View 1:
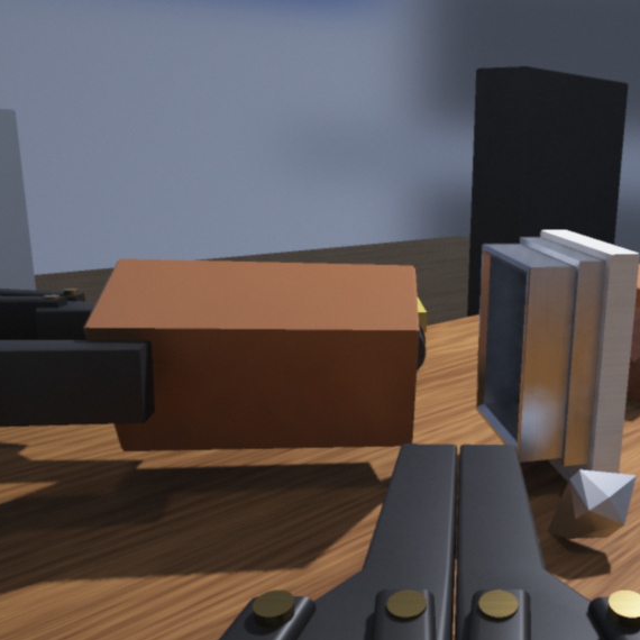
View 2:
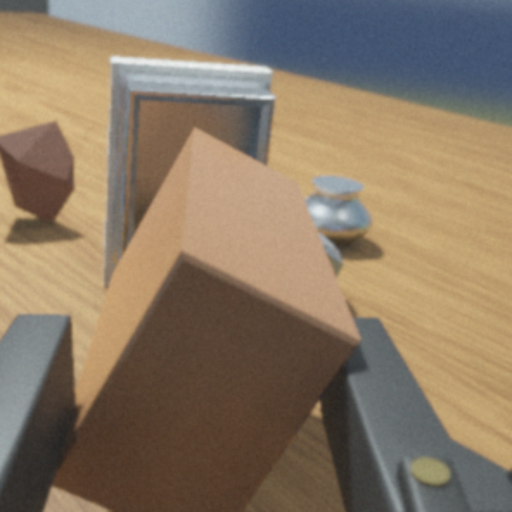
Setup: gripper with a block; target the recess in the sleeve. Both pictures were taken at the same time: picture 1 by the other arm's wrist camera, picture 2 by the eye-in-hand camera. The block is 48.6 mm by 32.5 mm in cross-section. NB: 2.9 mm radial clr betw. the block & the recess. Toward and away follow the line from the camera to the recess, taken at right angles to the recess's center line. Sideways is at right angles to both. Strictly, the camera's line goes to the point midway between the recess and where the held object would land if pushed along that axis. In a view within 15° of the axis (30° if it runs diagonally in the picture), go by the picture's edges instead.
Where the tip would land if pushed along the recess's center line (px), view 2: (190, 195)
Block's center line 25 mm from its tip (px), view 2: (203, 262)

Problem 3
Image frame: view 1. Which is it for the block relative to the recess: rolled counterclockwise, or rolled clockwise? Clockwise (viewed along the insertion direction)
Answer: Clockwise
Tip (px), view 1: (414, 356)
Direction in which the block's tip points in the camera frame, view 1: [0.99, 0.01, 0.17]

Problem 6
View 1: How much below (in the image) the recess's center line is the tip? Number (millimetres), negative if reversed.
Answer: +1.7
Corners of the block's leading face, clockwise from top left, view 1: (415, 269), (419, 330), (412, 442), (409, 377)

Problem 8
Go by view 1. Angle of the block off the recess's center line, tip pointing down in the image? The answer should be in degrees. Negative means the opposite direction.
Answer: +3

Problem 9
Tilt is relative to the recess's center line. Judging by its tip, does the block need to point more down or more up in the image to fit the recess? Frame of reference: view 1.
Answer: up

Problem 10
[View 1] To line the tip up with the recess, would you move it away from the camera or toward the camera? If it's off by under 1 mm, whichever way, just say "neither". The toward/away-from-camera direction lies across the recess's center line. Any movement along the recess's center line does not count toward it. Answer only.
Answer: Toward

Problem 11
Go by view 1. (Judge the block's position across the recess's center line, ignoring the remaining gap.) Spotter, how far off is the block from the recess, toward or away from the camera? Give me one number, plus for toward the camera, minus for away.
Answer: -2.4 mm
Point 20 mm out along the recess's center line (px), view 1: (440, 350)
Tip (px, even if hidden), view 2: (204, 227)
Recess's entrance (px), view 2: (196, 188)

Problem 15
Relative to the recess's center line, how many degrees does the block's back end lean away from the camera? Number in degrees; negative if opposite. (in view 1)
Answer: +9

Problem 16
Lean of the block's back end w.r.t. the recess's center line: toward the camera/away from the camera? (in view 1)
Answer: Away
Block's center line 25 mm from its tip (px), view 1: (334, 356)

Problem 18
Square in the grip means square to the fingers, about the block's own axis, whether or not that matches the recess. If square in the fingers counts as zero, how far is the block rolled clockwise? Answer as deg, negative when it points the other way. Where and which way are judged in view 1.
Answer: +28
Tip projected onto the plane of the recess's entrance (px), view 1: (497, 352)
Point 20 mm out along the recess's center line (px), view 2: (206, 210)
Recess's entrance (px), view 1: (499, 347)

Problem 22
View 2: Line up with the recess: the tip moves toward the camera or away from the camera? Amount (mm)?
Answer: Toward, 1.3 mm
